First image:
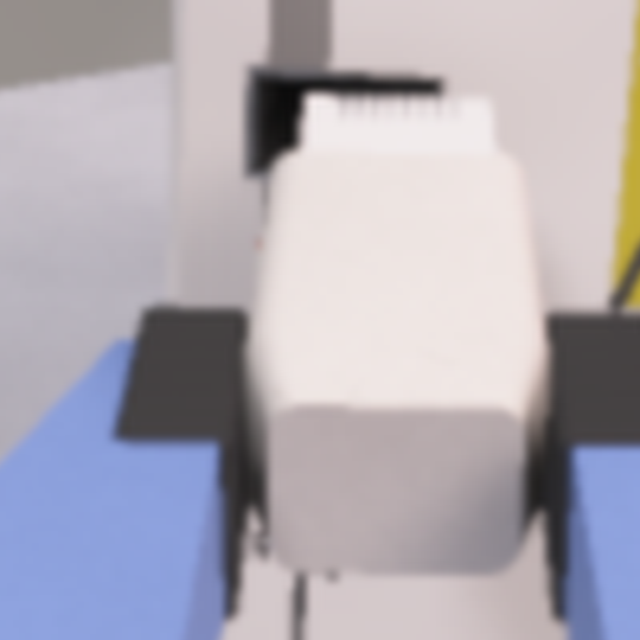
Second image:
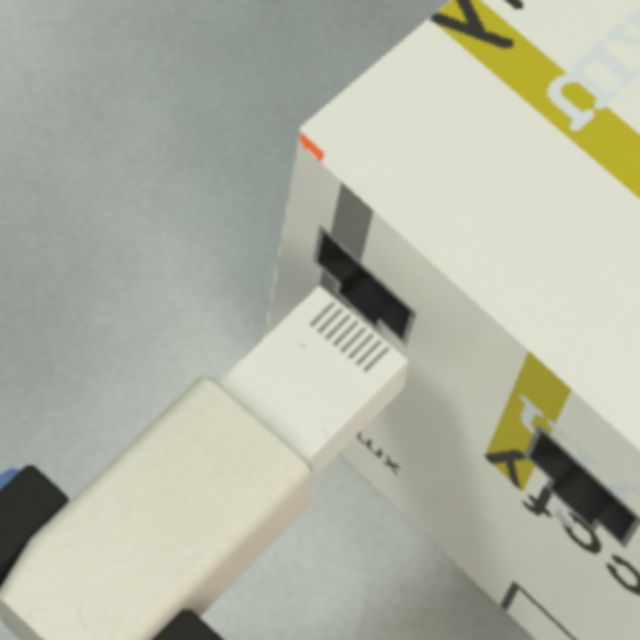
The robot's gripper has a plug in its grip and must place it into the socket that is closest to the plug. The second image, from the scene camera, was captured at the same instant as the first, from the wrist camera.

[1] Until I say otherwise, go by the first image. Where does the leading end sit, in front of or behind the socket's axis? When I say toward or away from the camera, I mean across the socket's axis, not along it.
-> in front
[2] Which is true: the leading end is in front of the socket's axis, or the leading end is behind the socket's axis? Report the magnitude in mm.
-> in front, 1.0 mm
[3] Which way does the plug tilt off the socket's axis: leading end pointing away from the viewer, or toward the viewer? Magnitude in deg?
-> toward, 1°
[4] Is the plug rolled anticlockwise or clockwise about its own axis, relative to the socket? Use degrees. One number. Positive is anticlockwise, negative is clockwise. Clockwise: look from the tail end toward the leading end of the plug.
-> 2
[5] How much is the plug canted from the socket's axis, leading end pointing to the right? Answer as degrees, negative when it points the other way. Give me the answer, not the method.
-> -2
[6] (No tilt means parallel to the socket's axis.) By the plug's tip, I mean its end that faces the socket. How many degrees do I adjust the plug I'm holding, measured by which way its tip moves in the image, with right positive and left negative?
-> 2°
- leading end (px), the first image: (398, 144)
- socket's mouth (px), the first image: (342, 128)
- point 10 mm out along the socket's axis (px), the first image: (331, 181)
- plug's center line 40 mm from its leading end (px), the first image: (396, 446)
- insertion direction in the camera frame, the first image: [0.02, -0.38, 0.92]
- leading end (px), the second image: (363, 335)
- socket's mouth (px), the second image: (363, 285)
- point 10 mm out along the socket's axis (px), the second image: (292, 348)
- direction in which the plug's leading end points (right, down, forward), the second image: [0.71, -0.65, 0.28]
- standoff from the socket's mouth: 4.2 mm
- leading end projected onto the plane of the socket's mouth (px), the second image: (392, 309)
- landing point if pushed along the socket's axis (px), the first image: (401, 123)
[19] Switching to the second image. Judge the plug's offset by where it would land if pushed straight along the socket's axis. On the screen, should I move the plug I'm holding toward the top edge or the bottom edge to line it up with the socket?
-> top
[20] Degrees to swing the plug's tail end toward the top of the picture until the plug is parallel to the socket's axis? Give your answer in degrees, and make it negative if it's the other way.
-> 3
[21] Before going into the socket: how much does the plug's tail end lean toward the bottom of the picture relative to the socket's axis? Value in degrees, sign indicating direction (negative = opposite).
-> 3
